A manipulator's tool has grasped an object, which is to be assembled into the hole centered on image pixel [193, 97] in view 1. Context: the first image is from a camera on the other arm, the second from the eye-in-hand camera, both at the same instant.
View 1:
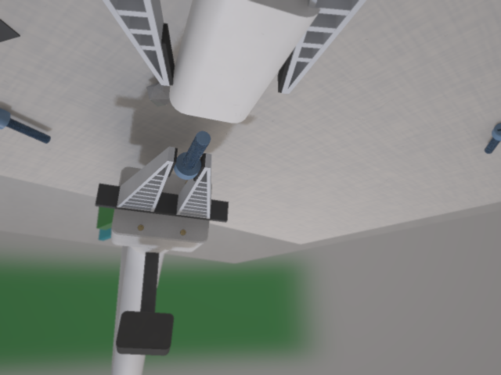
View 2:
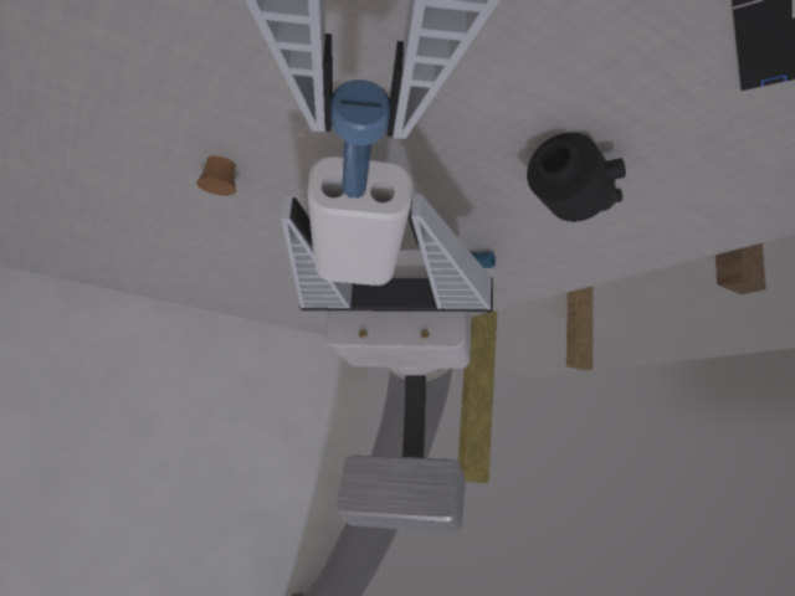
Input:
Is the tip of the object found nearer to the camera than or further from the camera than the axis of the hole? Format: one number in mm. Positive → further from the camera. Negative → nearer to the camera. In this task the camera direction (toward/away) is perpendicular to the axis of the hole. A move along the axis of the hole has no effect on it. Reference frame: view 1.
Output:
-6

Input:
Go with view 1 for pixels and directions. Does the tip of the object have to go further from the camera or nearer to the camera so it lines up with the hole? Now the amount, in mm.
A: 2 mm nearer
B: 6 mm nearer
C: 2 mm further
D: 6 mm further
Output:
D

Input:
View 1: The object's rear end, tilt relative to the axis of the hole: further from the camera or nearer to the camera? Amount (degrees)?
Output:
0°

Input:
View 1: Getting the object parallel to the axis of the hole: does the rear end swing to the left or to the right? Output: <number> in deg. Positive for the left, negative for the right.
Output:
-1

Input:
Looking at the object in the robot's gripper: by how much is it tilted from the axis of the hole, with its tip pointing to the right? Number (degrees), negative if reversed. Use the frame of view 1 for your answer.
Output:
1
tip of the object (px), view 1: (203, 137)
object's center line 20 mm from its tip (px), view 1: (194, 152)
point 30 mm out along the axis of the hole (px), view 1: (181, 126)
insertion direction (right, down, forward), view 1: [0.36, -0.30, -0.88]
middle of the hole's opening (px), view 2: (382, 191)
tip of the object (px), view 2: (354, 188)
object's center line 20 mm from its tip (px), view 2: (356, 155)
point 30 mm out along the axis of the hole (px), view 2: (389, 146)
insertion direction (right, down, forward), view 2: [-0.12, 0.31, 0.94]
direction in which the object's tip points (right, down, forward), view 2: [-0.13, 0.31, 0.94]
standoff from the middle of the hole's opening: 19 mm
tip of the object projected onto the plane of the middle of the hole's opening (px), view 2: (352, 214)
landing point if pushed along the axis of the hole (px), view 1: (212, 120)
